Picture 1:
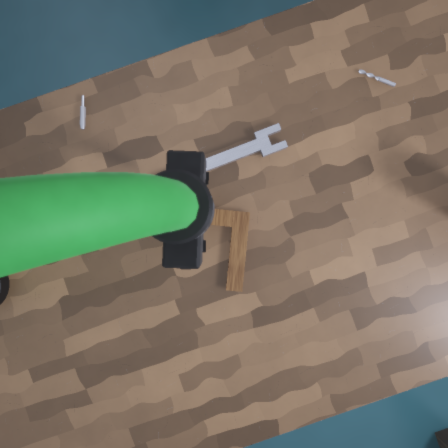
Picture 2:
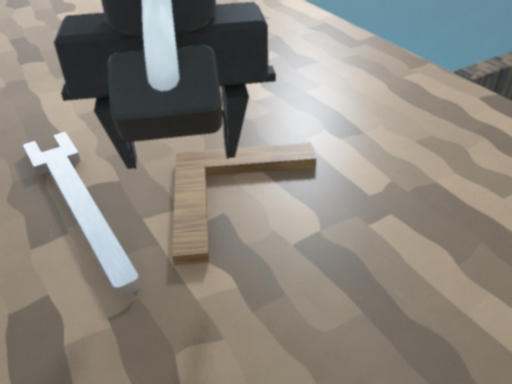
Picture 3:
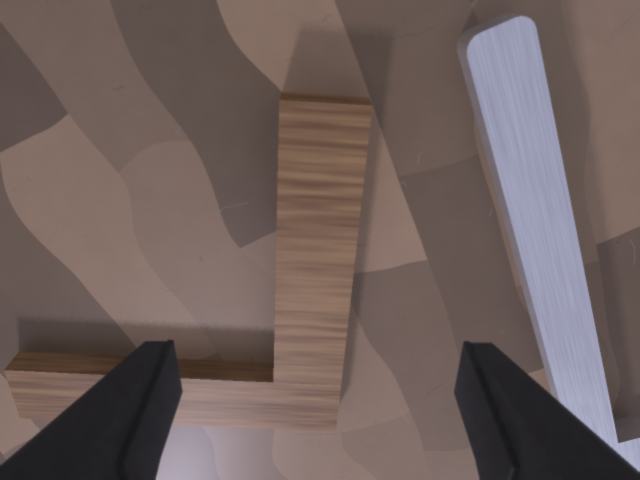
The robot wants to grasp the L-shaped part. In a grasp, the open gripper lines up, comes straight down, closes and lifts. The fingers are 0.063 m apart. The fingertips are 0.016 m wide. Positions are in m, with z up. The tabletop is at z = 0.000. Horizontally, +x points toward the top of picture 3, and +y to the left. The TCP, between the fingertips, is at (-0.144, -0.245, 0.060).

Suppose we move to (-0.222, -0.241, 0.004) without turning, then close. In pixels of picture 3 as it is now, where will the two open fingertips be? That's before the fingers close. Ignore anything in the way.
(230, 413) and (387, 413)

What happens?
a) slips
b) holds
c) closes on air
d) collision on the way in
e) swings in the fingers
d

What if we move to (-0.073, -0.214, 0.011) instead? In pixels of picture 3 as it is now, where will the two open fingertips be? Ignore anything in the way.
(65, 4) and (323, 6)

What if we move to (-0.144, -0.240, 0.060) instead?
(156, 365) and (436, 367)
